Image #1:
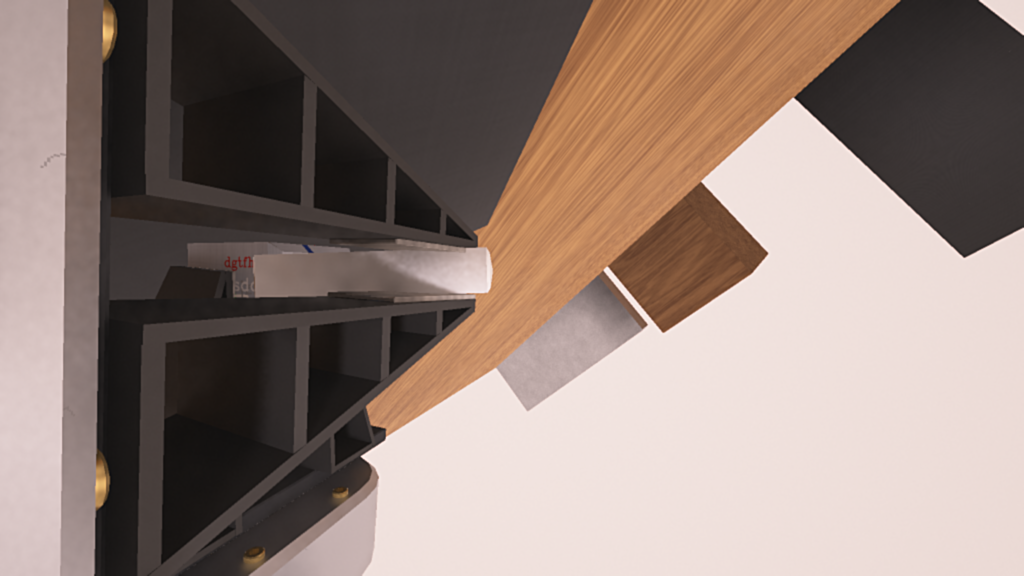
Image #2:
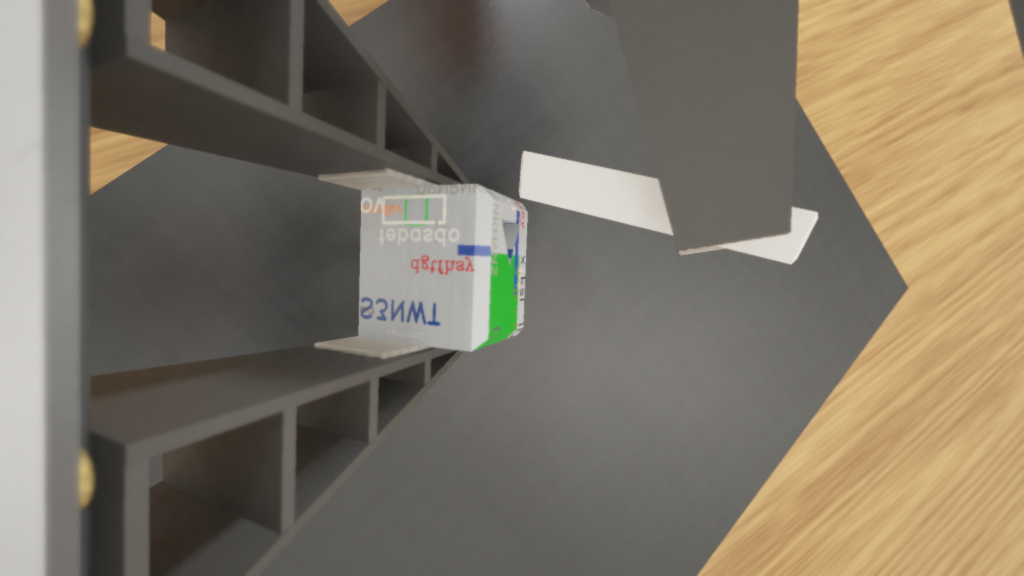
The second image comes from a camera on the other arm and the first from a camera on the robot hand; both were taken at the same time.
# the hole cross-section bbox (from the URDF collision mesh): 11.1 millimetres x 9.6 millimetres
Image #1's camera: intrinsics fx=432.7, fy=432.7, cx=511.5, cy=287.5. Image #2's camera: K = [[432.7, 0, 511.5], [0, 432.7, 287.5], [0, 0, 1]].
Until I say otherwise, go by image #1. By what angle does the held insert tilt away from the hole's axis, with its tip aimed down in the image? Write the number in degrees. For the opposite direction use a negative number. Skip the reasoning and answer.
+3

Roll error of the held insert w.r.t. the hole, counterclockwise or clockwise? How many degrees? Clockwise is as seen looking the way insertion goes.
1° clockwise

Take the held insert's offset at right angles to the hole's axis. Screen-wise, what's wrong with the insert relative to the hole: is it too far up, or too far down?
It's too far up on the screen.

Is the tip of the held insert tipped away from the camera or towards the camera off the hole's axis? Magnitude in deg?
14° towards

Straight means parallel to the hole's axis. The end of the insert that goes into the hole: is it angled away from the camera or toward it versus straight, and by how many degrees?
Toward the camera, 14°

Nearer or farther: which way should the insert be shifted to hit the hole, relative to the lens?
Farther

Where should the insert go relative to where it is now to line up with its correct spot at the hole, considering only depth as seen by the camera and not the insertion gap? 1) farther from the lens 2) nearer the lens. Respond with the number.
1
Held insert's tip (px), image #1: (260, 277)
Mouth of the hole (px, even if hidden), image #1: (302, 288)
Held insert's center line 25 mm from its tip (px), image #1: (362, 274)
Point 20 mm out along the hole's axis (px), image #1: (365, 290)
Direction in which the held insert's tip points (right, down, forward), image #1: [-1.00, 0.03, 0.05]
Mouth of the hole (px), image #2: (511, 236)
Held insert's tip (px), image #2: (524, 170)
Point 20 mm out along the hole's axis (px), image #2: (604, 237)
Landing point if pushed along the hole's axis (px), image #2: (519, 170)
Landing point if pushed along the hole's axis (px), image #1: (255, 277)

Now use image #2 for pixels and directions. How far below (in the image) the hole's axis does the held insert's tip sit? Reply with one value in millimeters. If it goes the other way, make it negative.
-14

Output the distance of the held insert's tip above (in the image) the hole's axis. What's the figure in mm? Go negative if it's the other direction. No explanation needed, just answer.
+14
